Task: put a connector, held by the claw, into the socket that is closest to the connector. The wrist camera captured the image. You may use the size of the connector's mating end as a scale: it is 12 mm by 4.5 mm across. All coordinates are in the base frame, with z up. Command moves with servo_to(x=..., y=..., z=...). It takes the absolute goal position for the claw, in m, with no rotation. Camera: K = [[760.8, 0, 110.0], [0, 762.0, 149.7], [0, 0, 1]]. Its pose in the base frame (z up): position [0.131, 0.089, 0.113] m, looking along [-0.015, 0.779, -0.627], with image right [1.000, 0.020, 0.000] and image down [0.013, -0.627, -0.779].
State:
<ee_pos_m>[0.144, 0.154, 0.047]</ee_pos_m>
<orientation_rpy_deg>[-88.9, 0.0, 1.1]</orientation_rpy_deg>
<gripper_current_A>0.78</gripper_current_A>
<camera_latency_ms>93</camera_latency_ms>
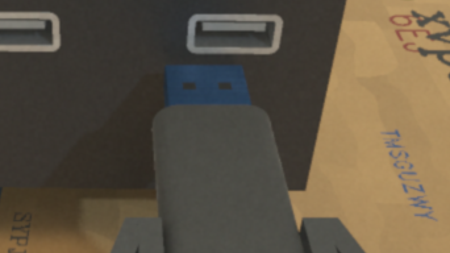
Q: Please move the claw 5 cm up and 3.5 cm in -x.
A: servo_to(x=0.109, y=0.154, z=0.097)
